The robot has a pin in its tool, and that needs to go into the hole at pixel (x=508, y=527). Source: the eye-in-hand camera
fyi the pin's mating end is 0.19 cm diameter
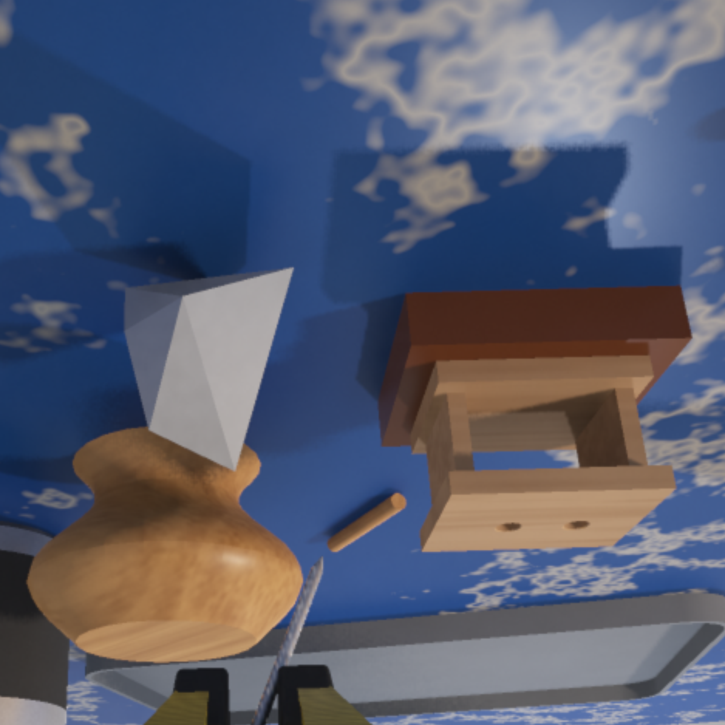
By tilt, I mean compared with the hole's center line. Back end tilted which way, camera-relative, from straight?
Toward the camera.
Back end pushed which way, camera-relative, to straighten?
Away from the camera.
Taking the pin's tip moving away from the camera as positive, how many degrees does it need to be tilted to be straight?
-20°
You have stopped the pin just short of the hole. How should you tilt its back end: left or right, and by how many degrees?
Right, 18°
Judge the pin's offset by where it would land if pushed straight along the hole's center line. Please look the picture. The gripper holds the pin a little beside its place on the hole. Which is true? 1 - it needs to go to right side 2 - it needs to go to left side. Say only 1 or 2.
1
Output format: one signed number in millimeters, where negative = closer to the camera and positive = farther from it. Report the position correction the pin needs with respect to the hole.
14.0
